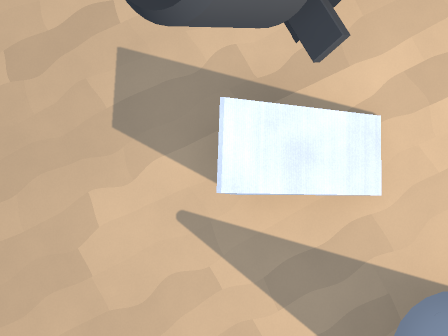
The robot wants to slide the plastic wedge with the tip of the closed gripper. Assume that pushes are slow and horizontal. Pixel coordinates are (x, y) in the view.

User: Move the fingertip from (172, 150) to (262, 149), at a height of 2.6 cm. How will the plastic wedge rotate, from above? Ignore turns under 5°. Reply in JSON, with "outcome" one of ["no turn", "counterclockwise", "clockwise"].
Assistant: {"outcome": "no turn"}
